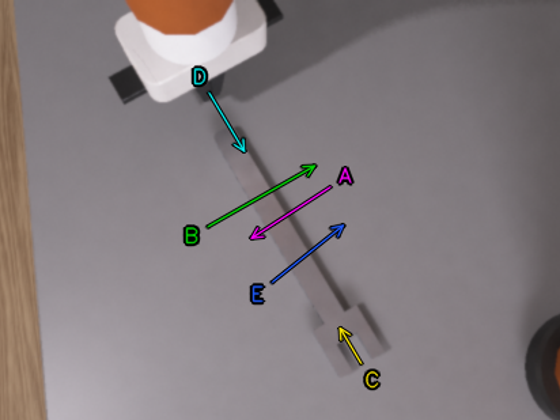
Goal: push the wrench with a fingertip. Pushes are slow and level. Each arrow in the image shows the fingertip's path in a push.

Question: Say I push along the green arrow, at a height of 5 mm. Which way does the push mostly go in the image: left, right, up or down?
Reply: right

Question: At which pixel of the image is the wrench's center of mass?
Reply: [296, 256]

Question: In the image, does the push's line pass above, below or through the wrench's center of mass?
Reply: Above it

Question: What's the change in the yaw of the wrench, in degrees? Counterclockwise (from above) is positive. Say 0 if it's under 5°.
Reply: -32
